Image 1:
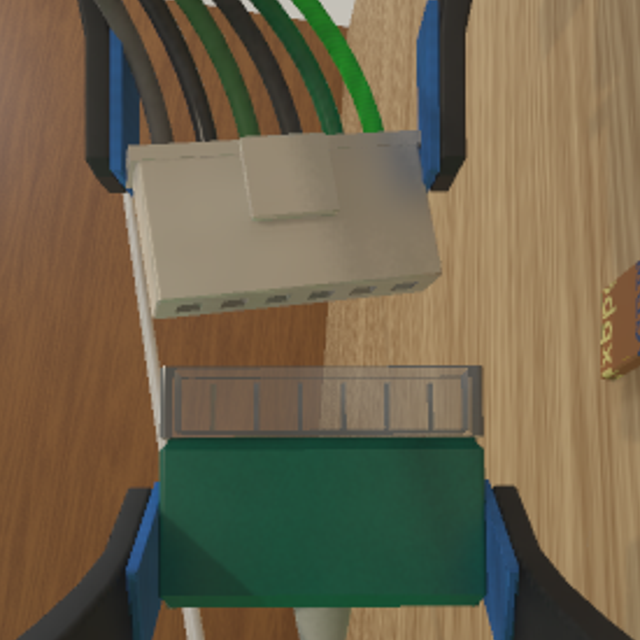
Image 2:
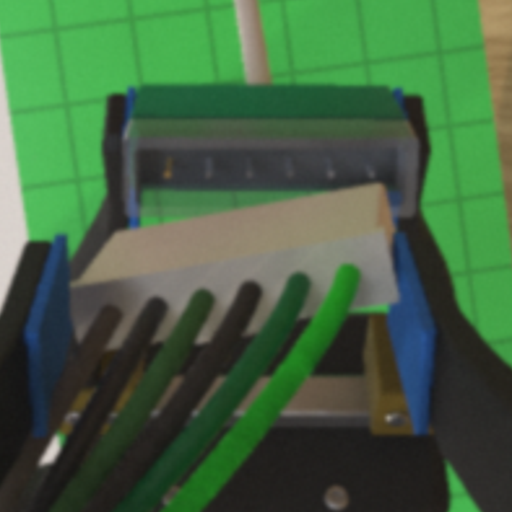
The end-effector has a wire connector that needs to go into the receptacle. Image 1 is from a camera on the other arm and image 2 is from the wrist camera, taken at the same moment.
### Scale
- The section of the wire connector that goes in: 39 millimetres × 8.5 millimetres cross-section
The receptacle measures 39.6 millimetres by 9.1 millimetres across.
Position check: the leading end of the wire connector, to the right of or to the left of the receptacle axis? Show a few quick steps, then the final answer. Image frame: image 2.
Leading end at (251,235), receptacle at (270,178)
Gap along the axis ≈ 9.6 mm
Pushed straight in, it lands at (250,210)
Its miss has a component of 22.6 px to the left
Scale that way ≈ 6.83 px/mm
Offset = 22.6 / 6.83 = 3.3 mm
=> left
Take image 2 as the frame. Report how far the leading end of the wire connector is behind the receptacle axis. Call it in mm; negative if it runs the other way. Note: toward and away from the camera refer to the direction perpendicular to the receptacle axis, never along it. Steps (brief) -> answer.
Image 2: leading end at (251,235), receptacle at (270,178)
Image 1: leading end at (299,296), receptacle at (321,372)
Let g be the gap along the axis, d the offset away from image 2's camera, and s the offset to the right in image 2
s ≈ -3.3 mm
In image 2 it looks 7.8 mm out along the axis: 0.34 g + 0.94 d + 0.03 s = 7.8
In image 1 it looks 10.2 mm out along the axis: 0.99 g + 0.14 d - 0.01 s = 10.2
Solving: g = 9.6 mm, d = 4.9 mm
=> 4.9
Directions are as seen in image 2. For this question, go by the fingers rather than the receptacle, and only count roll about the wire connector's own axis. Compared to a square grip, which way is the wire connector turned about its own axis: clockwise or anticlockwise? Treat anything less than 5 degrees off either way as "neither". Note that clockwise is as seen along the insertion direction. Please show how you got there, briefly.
Across its leading end, its midline runs from (120,259) to (390,210)
Square in the fingers, that would run from (115,228) to (393,243)
So it's rolled about 14° anticlockwise
=> anticlockwise
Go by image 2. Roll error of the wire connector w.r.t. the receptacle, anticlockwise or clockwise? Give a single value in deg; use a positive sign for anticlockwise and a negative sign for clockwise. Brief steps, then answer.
Across its leading end, its midline runs from (120,259) to (390,210)
Matched to the receptacle, that would run from (115,227) to (393,244)
So it's rolled about 15° anticlockwise
=> 15
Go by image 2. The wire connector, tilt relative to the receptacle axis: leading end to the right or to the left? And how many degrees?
right, 9 degrees
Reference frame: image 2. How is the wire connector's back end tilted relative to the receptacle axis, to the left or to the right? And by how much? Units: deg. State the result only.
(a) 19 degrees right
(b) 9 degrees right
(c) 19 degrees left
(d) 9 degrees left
d
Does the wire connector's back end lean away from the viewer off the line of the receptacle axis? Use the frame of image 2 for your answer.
no
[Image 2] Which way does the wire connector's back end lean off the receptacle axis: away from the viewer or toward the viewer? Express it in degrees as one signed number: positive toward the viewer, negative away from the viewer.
3
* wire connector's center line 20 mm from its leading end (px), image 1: (275,157)
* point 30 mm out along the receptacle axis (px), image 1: (320,162)
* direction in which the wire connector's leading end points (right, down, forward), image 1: [0.17, 0.97, -0.14]
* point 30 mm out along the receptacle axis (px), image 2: (279,262)
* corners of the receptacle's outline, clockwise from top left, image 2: (133,148), (407,148), (404,207), (135,206)
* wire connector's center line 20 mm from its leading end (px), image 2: (228,292)
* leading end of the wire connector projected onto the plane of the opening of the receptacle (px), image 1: (299,367)
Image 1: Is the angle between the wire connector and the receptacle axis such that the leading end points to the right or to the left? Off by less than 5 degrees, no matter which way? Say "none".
right
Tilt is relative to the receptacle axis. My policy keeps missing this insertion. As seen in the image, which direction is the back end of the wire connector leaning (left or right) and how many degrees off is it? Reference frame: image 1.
Left, 9 degrees
